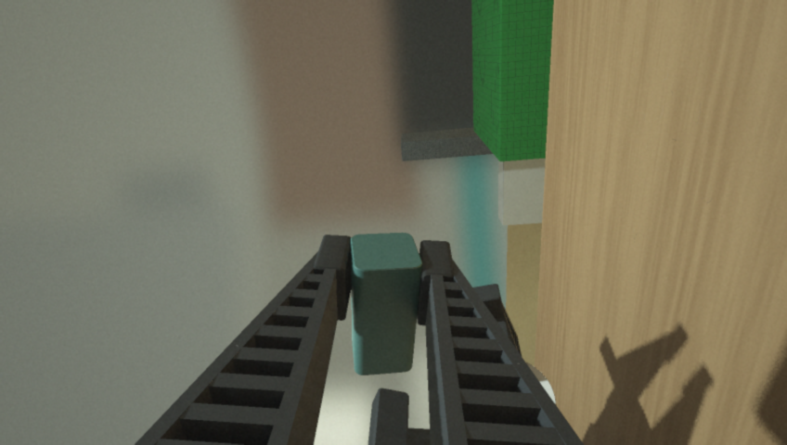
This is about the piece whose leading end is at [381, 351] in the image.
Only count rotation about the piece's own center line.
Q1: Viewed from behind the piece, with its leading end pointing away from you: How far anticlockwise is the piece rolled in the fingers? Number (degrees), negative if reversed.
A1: 10
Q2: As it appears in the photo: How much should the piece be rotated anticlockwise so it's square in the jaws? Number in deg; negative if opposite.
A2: -10
